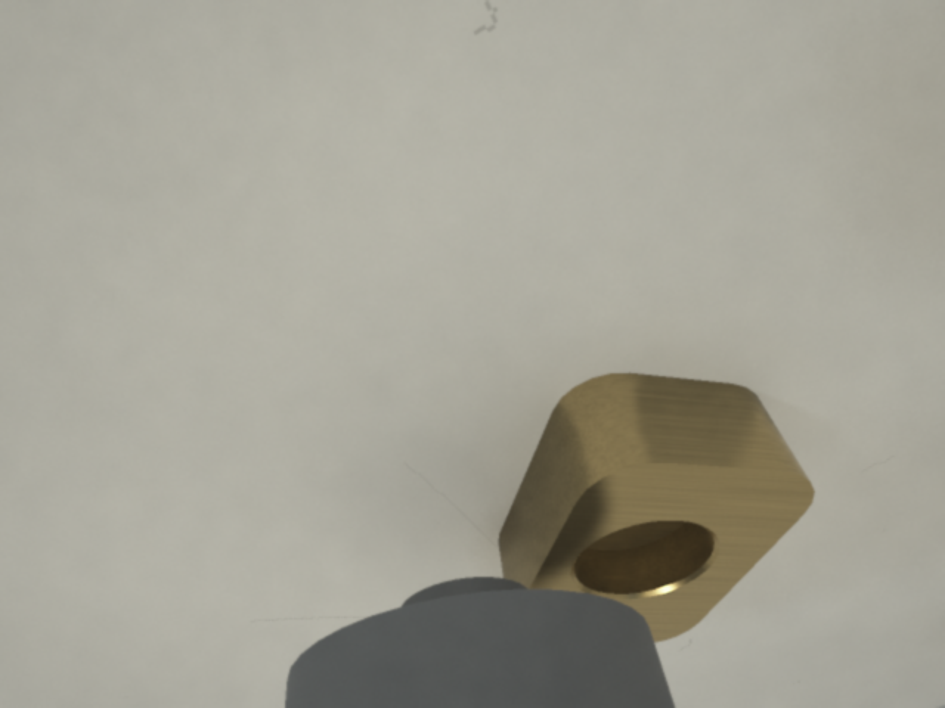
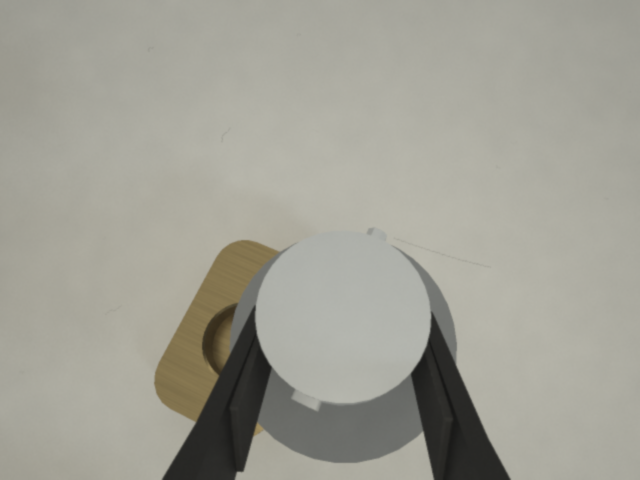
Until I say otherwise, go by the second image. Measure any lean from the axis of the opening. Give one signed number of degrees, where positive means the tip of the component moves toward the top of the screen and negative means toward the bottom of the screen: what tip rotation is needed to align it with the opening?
4
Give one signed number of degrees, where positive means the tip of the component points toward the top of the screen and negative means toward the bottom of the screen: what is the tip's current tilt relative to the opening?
-4
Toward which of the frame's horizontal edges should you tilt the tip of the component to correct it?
Toward the top edge
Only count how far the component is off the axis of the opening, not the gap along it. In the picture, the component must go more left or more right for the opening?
More left
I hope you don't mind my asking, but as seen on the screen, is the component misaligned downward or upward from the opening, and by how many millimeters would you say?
Downward, 3.1 mm
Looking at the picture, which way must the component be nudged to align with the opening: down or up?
Up
